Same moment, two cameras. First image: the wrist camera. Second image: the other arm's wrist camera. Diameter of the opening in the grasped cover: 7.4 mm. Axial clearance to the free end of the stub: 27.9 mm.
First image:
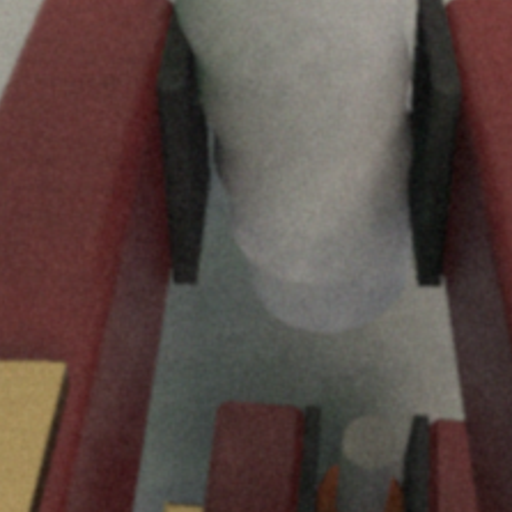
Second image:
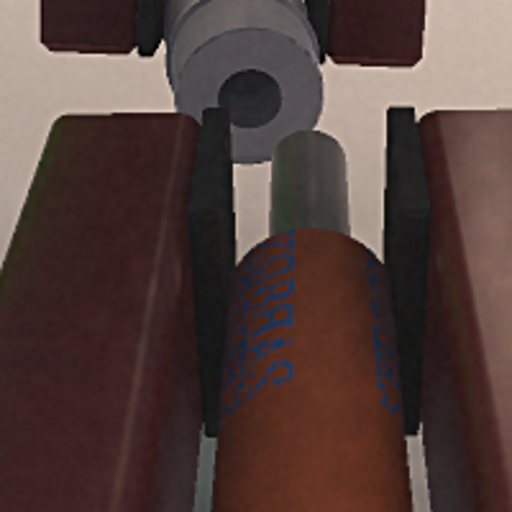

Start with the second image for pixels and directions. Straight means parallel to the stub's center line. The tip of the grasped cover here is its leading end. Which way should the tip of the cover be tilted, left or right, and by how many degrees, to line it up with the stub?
Left, 7 degrees

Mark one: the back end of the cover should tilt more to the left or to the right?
right

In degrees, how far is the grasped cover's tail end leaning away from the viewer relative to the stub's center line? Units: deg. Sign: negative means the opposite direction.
+2

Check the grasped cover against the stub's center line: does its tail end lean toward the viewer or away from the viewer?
Away

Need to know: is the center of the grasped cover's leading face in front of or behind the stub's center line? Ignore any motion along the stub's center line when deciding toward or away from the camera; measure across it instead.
Behind

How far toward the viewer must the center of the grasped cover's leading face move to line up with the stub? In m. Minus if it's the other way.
+0.0079

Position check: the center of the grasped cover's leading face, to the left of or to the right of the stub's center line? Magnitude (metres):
0.0062 m left

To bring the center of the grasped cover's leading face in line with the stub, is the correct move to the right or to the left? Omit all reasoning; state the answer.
Right

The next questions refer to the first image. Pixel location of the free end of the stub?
(370, 441)

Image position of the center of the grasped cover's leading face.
(329, 263)

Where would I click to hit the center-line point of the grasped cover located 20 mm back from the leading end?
(313, 143)

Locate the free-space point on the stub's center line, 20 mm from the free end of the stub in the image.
(383, 366)

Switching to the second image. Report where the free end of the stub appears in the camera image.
(308, 162)

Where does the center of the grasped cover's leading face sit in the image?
(250, 99)

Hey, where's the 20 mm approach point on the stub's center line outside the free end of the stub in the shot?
(308, 68)

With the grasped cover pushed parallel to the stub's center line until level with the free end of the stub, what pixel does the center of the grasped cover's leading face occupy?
(239, 233)

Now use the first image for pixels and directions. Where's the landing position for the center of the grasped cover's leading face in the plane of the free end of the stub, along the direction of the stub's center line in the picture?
(320, 380)

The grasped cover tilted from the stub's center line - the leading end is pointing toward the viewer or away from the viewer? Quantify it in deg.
1° toward

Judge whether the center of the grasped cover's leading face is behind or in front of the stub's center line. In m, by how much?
0.0072 m behind
